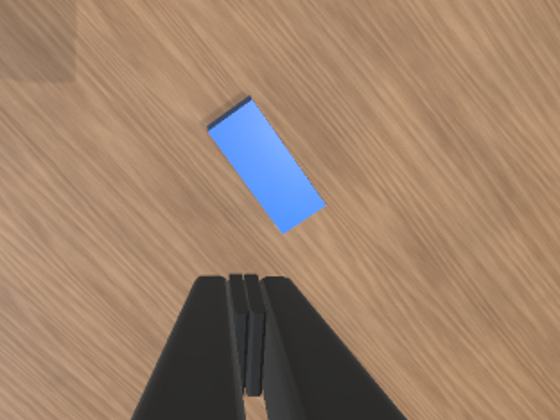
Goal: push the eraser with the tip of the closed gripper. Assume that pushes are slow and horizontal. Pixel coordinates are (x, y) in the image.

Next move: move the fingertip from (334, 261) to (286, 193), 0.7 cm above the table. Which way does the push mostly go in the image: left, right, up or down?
up

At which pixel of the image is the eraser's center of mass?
(266, 165)

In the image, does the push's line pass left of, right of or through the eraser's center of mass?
Through it

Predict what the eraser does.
It slides along with almost no turn.
